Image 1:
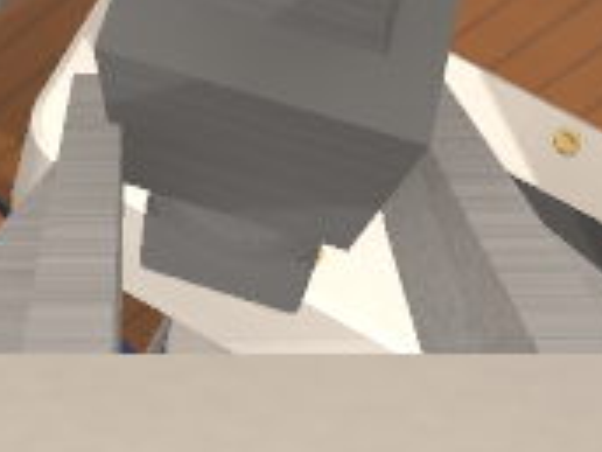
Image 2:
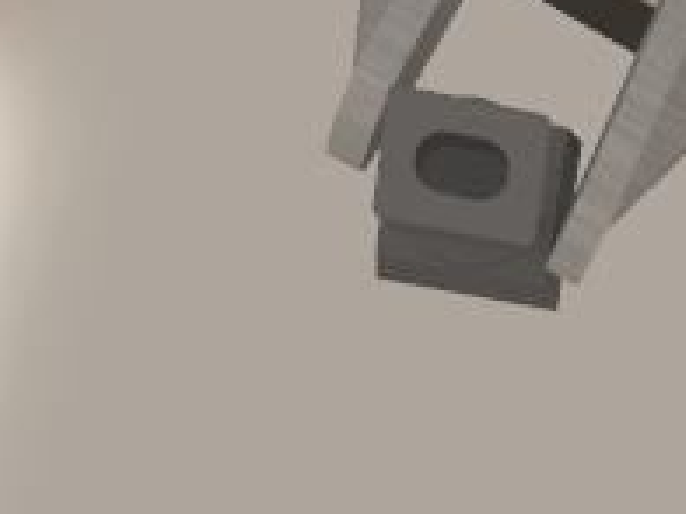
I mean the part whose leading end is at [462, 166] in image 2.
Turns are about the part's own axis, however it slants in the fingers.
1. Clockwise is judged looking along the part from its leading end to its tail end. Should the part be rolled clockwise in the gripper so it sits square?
Yes

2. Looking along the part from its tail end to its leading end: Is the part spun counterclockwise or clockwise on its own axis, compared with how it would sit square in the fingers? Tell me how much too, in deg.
17° clockwise

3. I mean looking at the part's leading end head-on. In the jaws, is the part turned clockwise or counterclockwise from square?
Counterclockwise
